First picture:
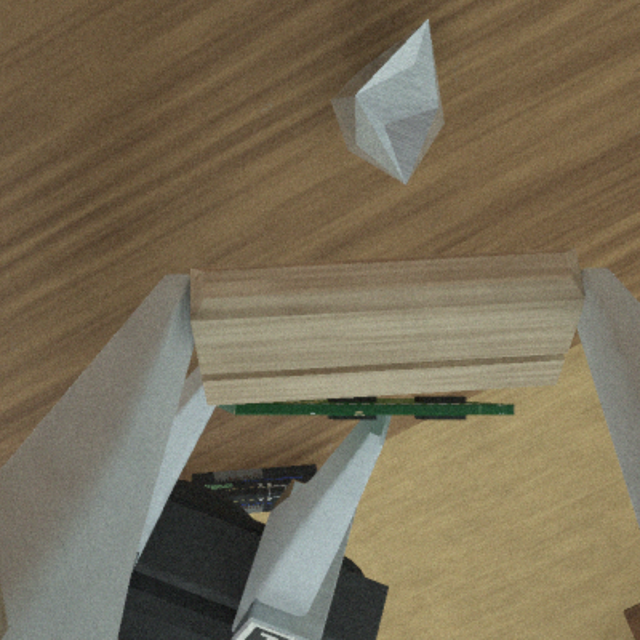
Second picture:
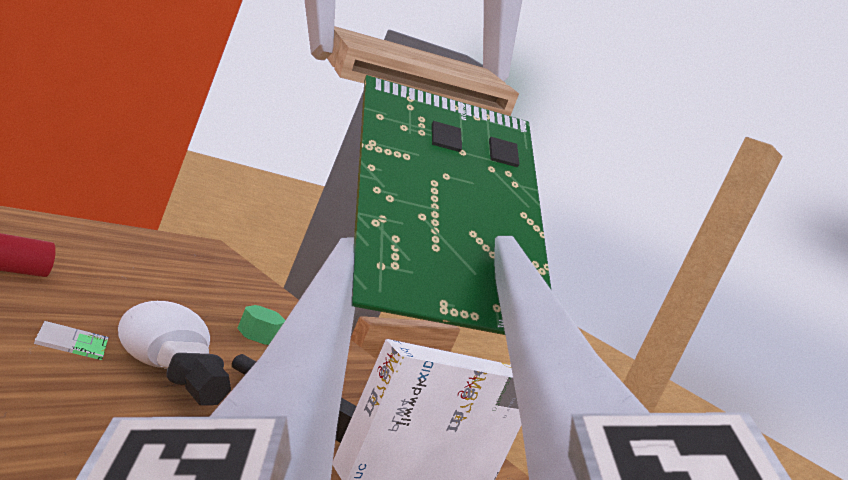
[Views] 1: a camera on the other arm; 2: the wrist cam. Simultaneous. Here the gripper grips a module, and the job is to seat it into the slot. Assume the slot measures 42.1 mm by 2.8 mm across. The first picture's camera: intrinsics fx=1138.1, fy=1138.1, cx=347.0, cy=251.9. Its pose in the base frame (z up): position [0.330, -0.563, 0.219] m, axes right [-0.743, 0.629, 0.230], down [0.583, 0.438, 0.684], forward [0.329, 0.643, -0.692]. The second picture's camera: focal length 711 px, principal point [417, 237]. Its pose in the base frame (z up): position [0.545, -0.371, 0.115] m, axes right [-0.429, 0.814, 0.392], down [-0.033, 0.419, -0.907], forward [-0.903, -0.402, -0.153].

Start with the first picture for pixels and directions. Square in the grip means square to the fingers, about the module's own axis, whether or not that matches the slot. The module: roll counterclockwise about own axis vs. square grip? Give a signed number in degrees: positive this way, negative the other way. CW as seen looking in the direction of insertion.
-22
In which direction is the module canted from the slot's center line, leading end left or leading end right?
Right
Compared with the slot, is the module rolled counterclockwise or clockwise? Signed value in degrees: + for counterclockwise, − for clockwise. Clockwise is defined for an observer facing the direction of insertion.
2
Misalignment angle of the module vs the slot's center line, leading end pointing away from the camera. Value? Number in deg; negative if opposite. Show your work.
Leading end at [377, 409]
50 mm back along its center line: [327, 402]
If it were straight, that would be at [368, 532]
The difference has a component of 111.9 px farther from the camera
At about 5.1 px/mm, that's 111.9 / 5.1 = 21.9 mm
Its rear end leans asin(21.9 / 50) = 26° that way, so its leading end points closer to the camera
So: -26
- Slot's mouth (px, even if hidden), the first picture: [380, 370]
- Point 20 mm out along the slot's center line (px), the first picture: [375, 433]
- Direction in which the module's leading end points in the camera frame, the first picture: [0.16, -0.11, -0.98]
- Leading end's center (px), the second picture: [449, 100]
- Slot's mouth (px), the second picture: [433, 85]
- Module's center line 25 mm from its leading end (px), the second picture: [452, 182]
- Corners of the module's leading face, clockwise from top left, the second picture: [367, 74], [528, 120], [525, 125], [364, 79]
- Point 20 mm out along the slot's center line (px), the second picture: [461, 113]
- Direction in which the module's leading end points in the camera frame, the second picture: [0.00, -0.81, 0.59]
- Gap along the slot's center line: 11.7 mm
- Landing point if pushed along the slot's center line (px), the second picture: [433, 85]
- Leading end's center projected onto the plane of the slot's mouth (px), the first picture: [380, 371]
